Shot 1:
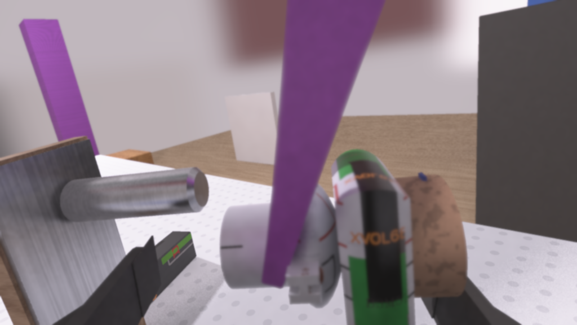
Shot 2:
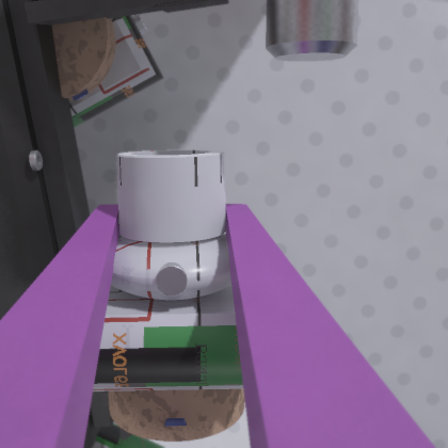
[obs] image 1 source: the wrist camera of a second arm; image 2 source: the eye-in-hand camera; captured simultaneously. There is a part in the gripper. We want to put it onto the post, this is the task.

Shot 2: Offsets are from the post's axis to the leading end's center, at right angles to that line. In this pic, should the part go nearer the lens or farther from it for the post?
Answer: Nearer
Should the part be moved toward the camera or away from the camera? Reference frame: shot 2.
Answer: toward the camera
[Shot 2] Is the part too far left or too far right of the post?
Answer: left
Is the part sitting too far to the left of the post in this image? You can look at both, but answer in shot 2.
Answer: Yes
